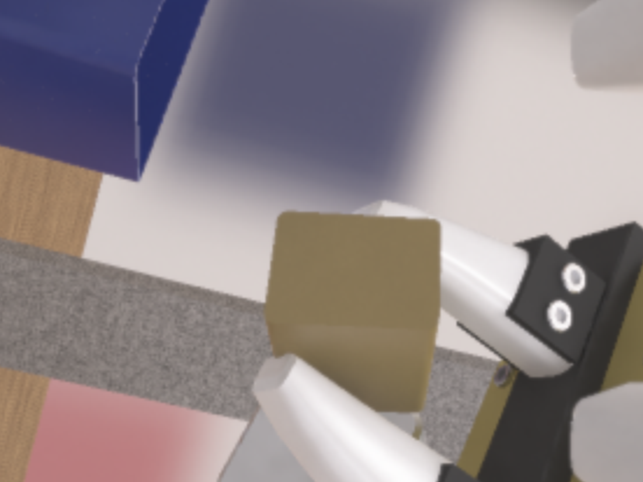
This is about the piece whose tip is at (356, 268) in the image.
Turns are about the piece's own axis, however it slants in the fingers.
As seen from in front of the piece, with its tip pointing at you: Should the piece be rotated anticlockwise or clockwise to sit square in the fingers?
clockwise
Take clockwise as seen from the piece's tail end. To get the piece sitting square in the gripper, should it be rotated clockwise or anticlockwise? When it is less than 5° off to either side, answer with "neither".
anticlockwise
